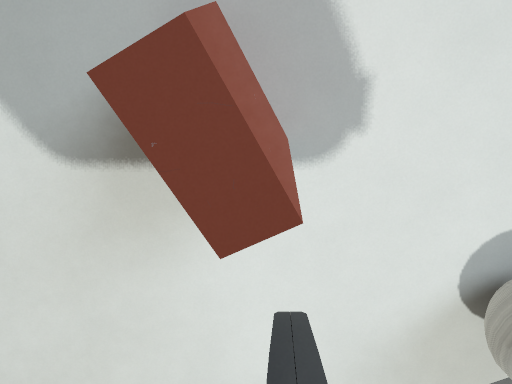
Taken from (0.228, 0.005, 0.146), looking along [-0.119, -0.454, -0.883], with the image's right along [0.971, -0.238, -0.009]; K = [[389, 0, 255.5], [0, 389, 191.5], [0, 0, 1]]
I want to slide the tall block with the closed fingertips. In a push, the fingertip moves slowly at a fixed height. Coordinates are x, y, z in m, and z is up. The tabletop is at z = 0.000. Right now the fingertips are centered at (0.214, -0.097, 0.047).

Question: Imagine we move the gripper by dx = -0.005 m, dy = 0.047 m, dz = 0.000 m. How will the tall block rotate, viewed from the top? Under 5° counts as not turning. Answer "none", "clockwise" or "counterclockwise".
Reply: none

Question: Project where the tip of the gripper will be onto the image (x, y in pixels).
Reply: (242, 207)

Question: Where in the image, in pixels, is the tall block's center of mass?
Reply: (217, 115)

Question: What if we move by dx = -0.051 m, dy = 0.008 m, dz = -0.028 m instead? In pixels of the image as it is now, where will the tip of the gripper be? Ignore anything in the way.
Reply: (162, 274)

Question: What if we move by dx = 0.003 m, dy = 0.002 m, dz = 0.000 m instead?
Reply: (297, 313)

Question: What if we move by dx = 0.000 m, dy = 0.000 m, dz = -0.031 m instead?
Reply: (284, 262)
